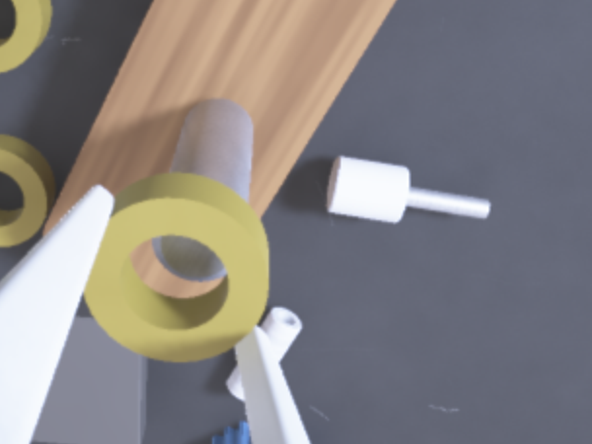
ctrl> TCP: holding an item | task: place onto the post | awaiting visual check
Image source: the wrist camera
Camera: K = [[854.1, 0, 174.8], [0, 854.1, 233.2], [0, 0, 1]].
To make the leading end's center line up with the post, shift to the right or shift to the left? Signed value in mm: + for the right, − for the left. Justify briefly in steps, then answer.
Leading end at (180, 253), post at (197, 245)
Gap along the axis ≈ 7.1 mm
Pushed straight on, it lands at (184, 235)
Its miss has a component of 14.8 px to the left
Scale that way ≈ 5.42 px/mm
Offset = 14.8 / 5.42 = 2.7 mm
Final answer: 2.7

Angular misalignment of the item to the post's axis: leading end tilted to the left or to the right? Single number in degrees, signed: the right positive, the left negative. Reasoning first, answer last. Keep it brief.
Leading end at (180, 253)
10 mm back along its center line: (174, 281)
If it were straight, that would be at (174, 281)
The difference has a component of 0.6 px to the right
At about 6.02 px/mm, that's 0.6 / 6.02 = 0.1 mm
Its back end leans asin(0.1 / 10) = 1° that way, so its leading end points to the left
Final answer: -1

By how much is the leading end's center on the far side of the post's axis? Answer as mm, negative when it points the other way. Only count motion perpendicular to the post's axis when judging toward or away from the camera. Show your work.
Leading end at (180, 253), post at (197, 245)
Gap along the axis ≈ 7.1 mm
Pushed straight on, it lands at (184, 235)
Its miss has a component of 7.8 px nearer to the camera
Scale that way ≈ 4.81 px/mm
Offset = 7.8 / 4.81 = 1.6 mm
Final answer: -1.6

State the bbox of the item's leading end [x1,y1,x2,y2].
[93, 172, 268, 327]

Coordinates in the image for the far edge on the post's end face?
(190, 277)

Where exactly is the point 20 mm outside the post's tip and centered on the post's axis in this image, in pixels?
(186, 301)

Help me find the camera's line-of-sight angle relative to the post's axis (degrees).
28°
